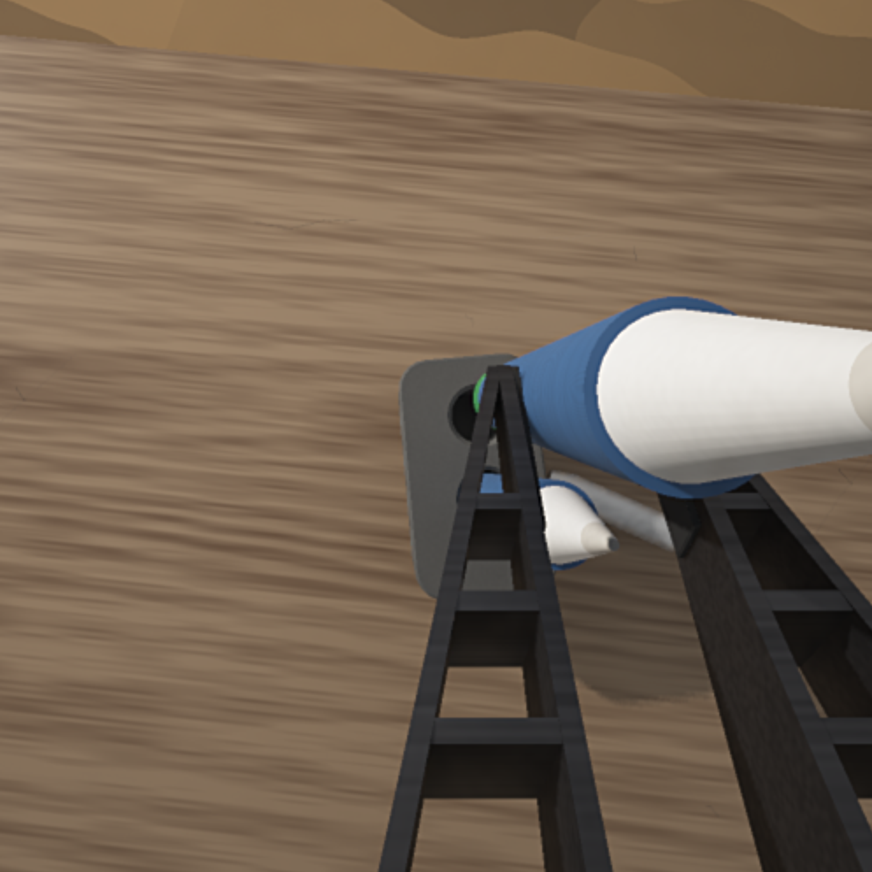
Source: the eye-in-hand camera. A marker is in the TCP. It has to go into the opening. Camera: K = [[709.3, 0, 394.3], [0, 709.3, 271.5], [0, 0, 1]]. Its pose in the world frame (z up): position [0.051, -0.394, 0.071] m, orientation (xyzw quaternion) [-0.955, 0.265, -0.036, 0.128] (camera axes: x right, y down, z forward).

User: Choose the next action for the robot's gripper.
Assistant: Tilt the marker's rear end 2° to the right and 5° toward the top of the picture, pivoting on its leading end. Then push it straight in.
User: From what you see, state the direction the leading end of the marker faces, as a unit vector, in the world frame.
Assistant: [0.08, 0.05, -1.00]
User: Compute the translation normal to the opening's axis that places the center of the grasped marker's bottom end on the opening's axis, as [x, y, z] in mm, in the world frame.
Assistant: [-0.1, -0.3, 0.0]
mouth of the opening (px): (479, 415)
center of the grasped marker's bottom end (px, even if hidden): (504, 398)
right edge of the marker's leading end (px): (531, 398)
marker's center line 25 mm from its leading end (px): (521, 398)
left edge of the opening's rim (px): (451, 415)
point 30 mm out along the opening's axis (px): (494, 406)
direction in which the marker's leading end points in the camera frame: [0.04, 0.18, 0.98]
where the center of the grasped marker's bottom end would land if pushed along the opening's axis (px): (478, 414)
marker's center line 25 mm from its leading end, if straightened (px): (527, 385)
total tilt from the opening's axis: 5°
